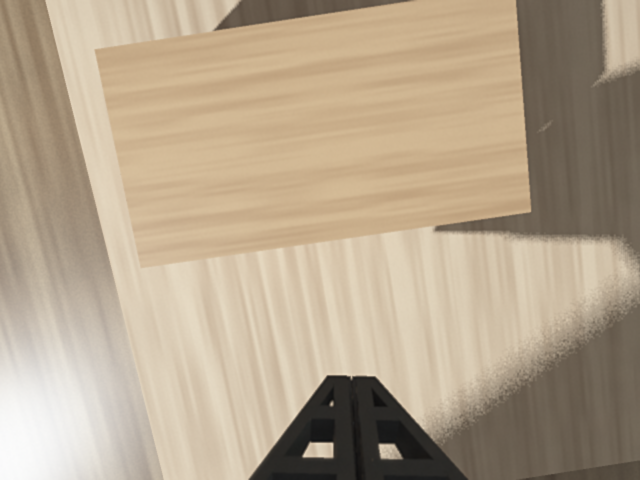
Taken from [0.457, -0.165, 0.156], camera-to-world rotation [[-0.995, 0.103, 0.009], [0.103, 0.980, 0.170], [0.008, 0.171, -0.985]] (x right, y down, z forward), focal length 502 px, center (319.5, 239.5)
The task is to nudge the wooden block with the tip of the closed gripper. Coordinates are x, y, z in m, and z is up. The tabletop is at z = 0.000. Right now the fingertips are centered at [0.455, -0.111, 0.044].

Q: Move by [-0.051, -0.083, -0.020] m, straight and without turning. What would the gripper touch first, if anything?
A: The wooden block
